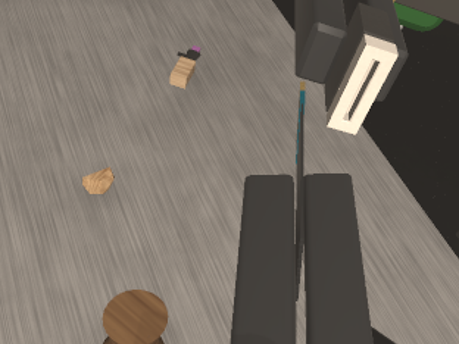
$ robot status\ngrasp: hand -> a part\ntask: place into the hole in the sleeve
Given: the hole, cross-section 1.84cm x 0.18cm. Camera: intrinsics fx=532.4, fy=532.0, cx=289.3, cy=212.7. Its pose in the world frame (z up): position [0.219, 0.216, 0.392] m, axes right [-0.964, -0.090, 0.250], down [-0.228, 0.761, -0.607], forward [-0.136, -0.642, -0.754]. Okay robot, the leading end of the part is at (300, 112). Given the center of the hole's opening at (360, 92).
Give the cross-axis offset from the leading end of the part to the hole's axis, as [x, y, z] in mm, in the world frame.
[-13.0, -1.6, 9.1]

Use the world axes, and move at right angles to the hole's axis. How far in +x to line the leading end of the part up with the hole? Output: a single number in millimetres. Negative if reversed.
-13.0

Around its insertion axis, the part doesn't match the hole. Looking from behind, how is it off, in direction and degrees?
Counter-clockwise by 16°

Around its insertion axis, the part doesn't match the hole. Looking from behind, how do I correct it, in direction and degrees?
Clockwise by 16°

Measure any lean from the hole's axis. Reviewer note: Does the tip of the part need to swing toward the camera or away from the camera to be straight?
The tip needs to swing 3° toward the camera.

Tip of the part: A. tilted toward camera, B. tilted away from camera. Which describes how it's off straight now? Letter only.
B

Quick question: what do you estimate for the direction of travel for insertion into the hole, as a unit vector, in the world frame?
[0.06, -0.99, -0.08]

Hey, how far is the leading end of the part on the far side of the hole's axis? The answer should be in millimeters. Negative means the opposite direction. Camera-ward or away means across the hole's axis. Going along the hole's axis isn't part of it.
3.8

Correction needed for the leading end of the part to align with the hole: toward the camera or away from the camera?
toward

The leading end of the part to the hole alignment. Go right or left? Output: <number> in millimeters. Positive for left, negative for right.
-15.5
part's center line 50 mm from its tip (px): (299, 258)
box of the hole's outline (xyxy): [342, 60, 379, 122]
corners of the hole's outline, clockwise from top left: (372, 60), (379, 62), (349, 122), (342, 120)
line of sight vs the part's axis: 33 deg
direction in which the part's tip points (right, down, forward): [0.02, -0.69, 0.72]
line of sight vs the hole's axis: 34 deg
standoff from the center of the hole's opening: 0.5 mm
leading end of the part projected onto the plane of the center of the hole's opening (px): (300, 111)
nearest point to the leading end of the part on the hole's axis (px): (360, 94)
